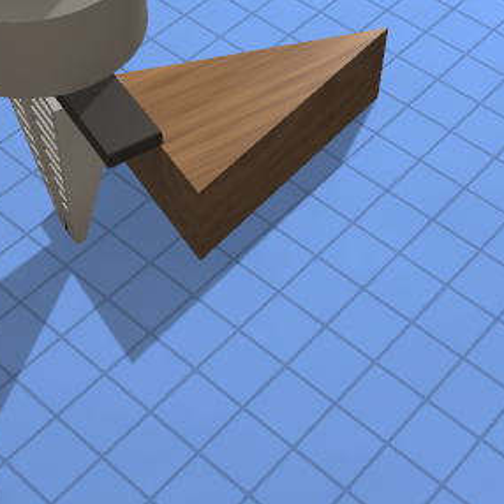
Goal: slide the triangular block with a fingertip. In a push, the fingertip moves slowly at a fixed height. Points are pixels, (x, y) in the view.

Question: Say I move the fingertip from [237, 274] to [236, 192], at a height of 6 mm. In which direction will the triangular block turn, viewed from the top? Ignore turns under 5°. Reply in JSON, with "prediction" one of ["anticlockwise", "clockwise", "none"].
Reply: {"prediction": "clockwise"}
